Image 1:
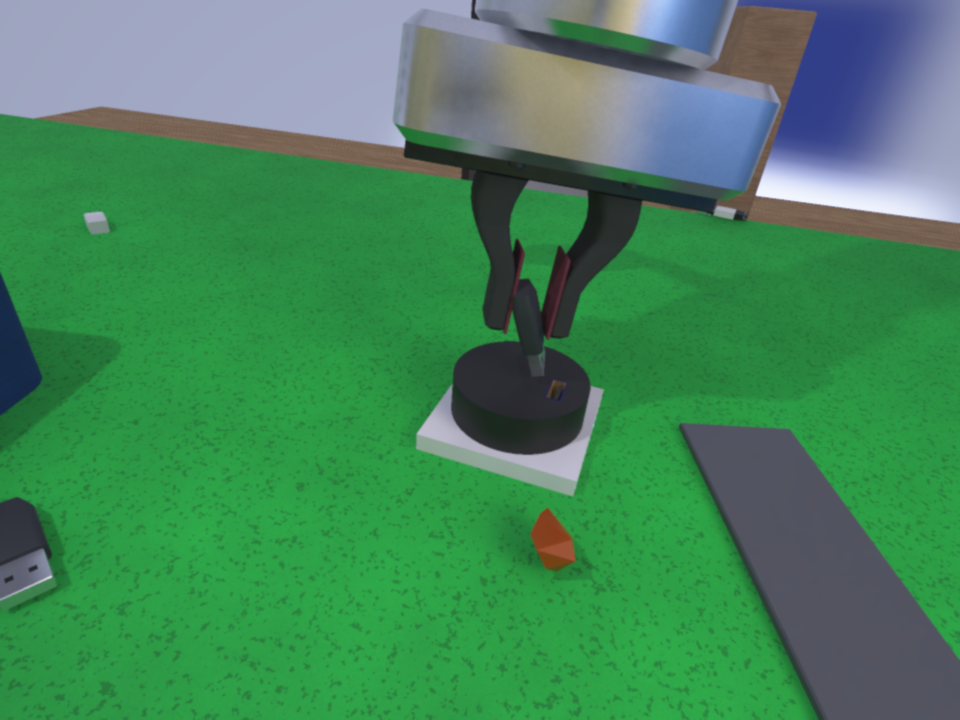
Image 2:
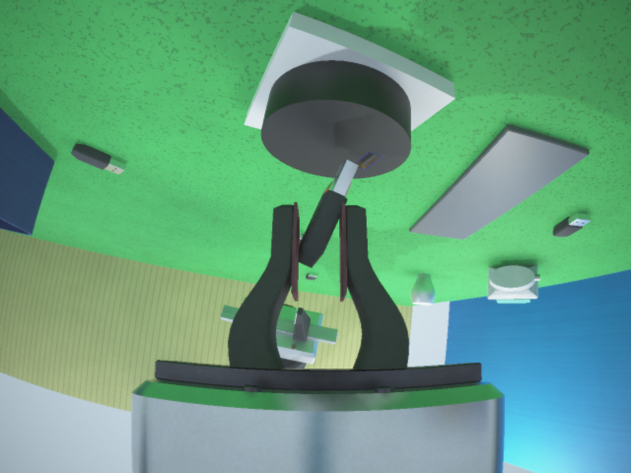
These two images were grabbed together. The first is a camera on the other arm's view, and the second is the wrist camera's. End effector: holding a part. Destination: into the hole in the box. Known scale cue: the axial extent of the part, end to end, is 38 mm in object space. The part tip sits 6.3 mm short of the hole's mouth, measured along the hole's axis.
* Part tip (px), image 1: (538, 364)
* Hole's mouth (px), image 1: (556, 390)
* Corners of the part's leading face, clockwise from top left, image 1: (533, 354), (545, 353), (543, 376), (531, 377)
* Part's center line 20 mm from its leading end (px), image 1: (530, 326)
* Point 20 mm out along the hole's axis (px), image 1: (565, 344)
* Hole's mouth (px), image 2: (366, 161)
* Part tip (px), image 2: (349, 165)
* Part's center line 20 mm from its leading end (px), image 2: (325, 217)
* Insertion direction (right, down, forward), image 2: [0.12, -0.95, 0.27]
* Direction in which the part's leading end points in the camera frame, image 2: [0.41, -0.91, 0.05]
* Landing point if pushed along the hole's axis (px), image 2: (350, 149)
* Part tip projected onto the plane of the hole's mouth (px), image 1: (536, 378)
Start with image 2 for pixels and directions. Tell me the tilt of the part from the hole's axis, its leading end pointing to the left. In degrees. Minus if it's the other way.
-18.6
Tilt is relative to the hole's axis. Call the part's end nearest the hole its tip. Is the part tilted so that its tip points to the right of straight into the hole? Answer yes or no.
yes
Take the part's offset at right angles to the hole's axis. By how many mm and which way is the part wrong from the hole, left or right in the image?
6 mm left
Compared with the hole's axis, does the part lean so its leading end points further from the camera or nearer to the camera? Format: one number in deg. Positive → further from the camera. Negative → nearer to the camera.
-10.6
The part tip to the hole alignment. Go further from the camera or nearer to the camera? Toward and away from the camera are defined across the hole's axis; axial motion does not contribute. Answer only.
Further
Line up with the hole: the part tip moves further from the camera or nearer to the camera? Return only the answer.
Further
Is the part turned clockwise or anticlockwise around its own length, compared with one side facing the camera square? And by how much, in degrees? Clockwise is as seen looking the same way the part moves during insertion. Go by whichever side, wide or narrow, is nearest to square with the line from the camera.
Clockwise, 6.9°
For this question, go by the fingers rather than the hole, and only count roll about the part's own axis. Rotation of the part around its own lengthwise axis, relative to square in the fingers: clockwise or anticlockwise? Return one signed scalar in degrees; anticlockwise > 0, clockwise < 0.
-8.8
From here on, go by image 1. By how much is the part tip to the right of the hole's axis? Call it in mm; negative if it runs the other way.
-8
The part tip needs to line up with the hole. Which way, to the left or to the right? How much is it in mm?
Right, 8 mm
